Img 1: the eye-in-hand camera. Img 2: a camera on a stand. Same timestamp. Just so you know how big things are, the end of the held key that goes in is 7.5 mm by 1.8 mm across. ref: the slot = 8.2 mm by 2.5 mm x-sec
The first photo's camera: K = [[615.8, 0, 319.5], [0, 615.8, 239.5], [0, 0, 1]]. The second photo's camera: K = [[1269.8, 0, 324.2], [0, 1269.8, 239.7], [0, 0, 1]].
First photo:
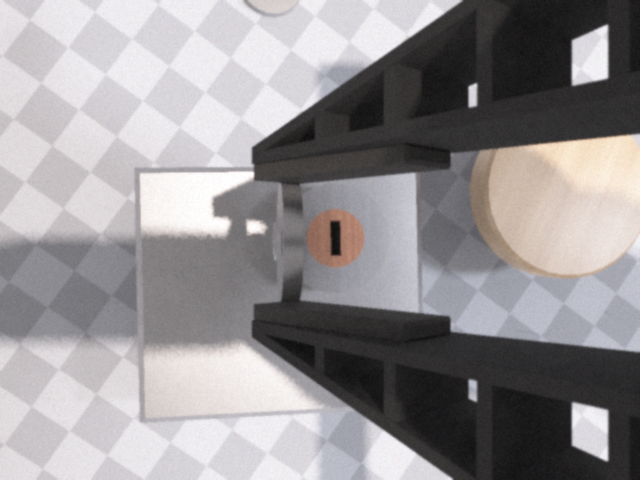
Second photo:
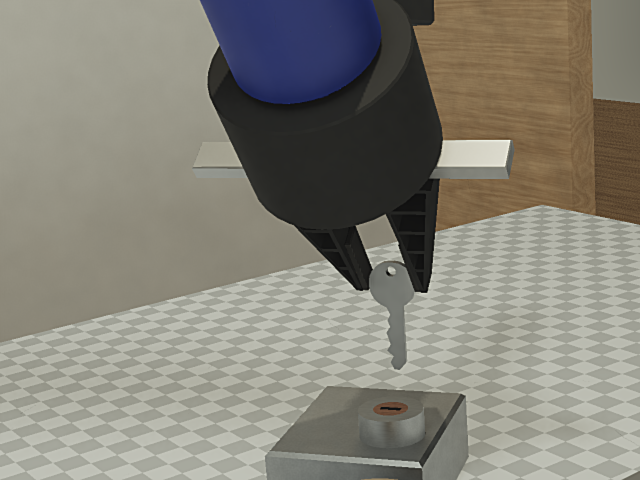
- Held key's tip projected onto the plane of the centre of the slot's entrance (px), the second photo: (399,394)
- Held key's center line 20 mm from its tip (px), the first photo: (282,241)

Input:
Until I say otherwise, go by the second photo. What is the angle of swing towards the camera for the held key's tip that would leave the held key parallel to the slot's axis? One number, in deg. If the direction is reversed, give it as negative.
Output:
0
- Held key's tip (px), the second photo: (397,368)
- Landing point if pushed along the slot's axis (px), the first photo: (274,241)

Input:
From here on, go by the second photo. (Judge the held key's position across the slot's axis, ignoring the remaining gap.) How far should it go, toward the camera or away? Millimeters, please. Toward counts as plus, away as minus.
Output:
+13.6 mm

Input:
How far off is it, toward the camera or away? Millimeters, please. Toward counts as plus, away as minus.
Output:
-13.6 mm
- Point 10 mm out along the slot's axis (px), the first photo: (342,238)
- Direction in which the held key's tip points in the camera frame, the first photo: [-0.12, 0.00, 0.99]
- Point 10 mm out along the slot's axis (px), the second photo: (389,384)
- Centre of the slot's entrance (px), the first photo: (335,238)
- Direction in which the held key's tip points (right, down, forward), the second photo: [0.07, 0.97, 0.25]
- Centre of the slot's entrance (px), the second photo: (390,408)
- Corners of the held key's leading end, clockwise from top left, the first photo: (272,236), (281,236), (281,246), (272,246)
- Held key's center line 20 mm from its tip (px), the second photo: (394,320)
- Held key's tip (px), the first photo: (276,241)

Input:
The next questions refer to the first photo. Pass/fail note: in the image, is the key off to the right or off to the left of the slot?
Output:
Off to the left

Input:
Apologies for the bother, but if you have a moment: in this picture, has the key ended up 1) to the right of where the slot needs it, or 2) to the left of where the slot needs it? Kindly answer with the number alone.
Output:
2

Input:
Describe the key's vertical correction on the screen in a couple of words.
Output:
Move it up

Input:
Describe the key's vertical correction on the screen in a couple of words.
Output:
Move it up
